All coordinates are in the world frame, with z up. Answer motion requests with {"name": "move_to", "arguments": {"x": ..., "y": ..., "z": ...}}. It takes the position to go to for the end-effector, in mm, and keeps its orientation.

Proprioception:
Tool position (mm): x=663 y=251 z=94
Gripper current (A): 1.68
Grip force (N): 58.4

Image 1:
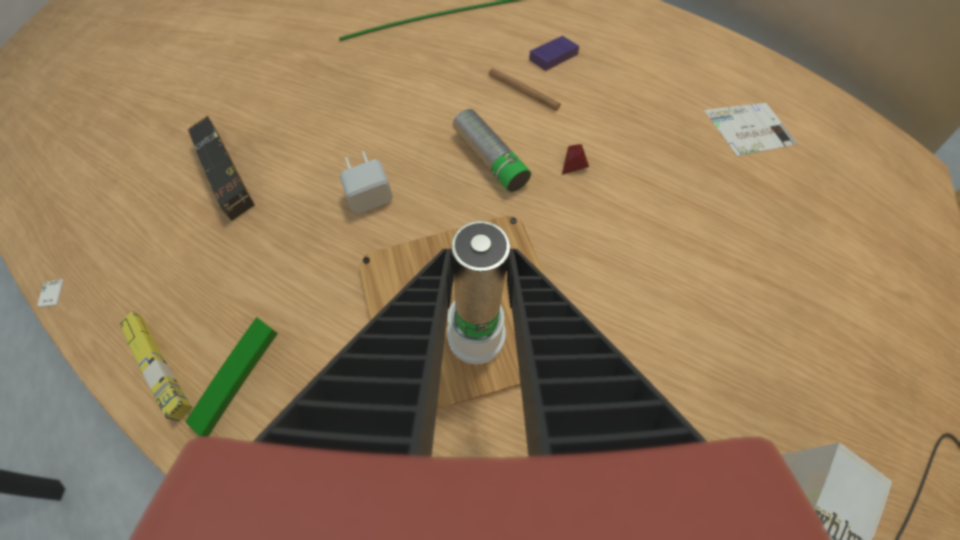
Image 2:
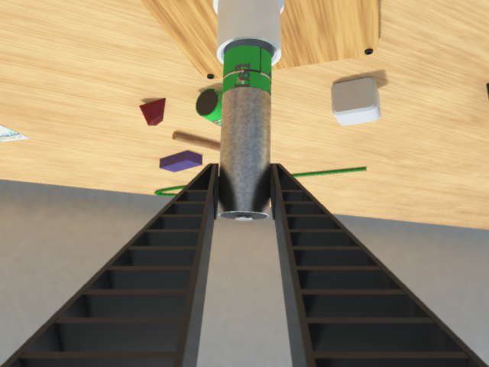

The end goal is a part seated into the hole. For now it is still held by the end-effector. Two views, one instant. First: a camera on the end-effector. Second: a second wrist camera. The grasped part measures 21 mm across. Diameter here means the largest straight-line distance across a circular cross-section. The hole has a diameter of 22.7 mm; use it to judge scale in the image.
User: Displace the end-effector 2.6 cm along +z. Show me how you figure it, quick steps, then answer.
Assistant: Now at x=663 y=251 z=94
Move by x=0 y=0 z=26
x: 663 + 0 = 663
y: 251 + 0 = 251
z: 94 + 26 = 120
=> {"name": "move_to", "arguments": {"x": 663, "y": 251, "z": 120}}
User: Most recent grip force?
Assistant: 58.4 N
